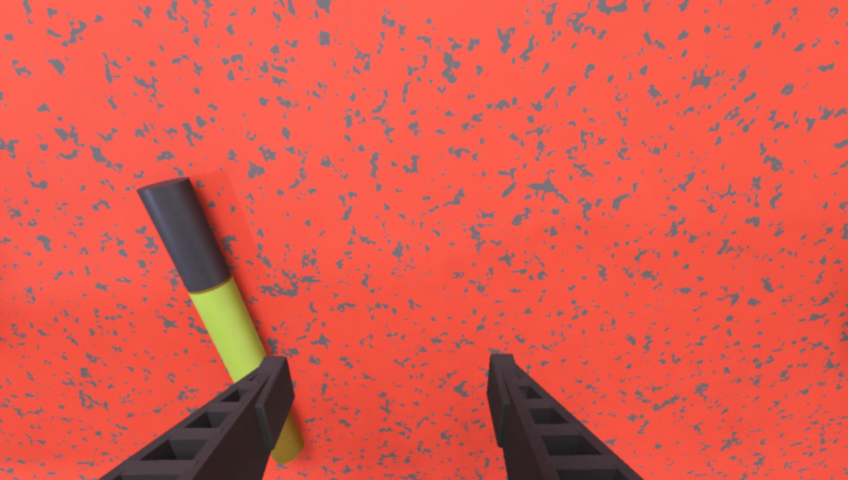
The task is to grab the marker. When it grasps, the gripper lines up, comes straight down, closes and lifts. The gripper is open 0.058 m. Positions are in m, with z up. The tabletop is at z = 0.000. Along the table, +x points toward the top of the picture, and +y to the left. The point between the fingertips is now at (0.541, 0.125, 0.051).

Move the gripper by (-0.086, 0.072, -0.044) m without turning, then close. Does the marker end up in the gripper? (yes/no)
yes
